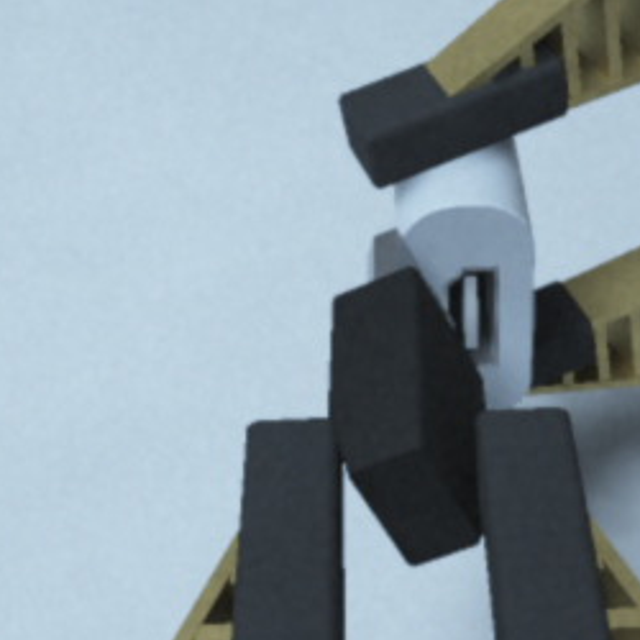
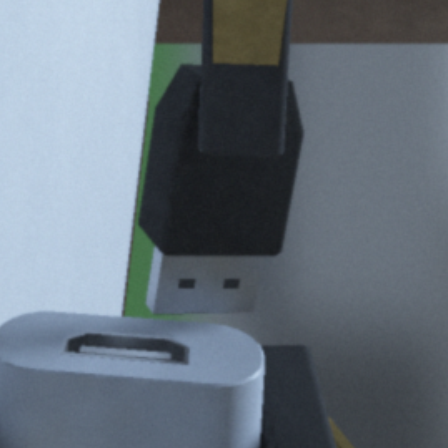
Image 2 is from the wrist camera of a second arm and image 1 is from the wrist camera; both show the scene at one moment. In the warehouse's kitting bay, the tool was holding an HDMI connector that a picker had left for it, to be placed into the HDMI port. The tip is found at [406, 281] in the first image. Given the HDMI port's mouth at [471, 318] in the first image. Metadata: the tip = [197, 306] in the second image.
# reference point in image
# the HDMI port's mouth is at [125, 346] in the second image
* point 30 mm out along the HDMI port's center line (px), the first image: [499, 557]
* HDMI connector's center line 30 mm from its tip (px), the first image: [414, 498]
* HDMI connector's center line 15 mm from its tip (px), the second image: [215, 197]
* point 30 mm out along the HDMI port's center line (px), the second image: [130, 111]
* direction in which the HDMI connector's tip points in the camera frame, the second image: [-0.13, 0.97, 0.20]
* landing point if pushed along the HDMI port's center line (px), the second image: [196, 324]
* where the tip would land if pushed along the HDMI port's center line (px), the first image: [405, 265]
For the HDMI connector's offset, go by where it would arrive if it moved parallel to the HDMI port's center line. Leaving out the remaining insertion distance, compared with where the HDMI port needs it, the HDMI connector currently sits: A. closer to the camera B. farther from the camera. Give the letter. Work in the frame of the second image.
B
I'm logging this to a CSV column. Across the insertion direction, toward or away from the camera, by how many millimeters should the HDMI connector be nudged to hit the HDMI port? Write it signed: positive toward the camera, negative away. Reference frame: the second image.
6.7
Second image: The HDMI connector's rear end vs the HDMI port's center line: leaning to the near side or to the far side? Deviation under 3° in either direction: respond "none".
none
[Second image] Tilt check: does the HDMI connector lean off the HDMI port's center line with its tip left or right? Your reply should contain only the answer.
left
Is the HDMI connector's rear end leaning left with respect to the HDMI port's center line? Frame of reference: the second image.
no
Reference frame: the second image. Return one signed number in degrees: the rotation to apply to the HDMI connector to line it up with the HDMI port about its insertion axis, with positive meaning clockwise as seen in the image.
24
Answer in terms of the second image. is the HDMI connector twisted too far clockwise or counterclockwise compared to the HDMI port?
counterclockwise
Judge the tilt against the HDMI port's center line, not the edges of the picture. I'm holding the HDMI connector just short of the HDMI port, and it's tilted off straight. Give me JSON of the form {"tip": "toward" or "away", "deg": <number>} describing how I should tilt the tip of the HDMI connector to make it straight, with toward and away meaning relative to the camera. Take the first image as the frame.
{"tip": "toward", "deg": 7}
